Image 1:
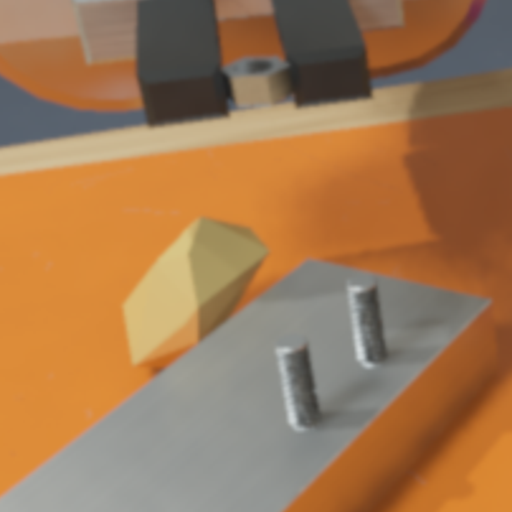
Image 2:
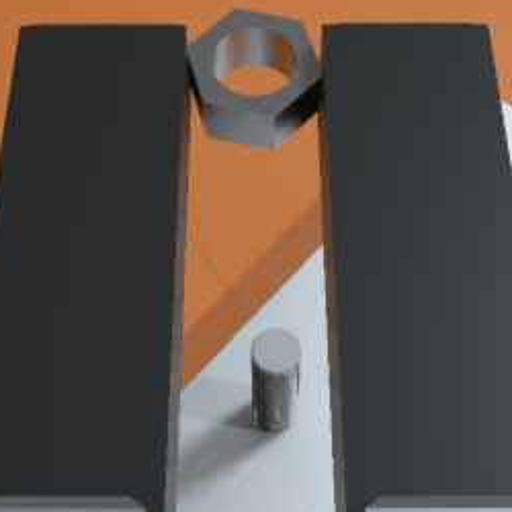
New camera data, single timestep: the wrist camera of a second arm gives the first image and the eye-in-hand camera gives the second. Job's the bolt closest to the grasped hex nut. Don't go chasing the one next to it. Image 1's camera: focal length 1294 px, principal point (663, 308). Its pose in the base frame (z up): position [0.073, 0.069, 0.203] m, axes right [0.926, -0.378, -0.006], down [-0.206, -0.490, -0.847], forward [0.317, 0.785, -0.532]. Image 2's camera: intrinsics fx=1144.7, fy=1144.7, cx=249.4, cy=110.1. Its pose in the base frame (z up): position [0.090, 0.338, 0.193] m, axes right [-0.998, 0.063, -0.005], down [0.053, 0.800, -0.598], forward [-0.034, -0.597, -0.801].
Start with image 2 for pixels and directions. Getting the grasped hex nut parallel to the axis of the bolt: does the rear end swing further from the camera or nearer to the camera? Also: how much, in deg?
Further, 2°
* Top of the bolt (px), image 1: (291, 341)
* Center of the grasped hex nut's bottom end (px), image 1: (259, 96)
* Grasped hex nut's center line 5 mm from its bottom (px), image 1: (254, 67)
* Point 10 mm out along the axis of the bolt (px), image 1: (282, 295)
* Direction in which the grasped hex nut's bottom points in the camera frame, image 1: [0.01, 0.87, 0.50]
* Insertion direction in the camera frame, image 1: [0.01, 0.85, 0.53]
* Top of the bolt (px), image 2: (276, 350)
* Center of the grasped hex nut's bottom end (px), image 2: (254, 97)
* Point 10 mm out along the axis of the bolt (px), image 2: (277, 310)
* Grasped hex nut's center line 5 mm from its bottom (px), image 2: (254, 61)
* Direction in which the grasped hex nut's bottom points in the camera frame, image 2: [0.01, 0.56, 0.83]
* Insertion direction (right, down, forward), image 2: [0.00, 0.60, 0.80]
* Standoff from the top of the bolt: 48 mm
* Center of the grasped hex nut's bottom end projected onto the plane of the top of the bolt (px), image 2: (255, 351)
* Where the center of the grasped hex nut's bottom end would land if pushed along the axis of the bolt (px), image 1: (304, 339)
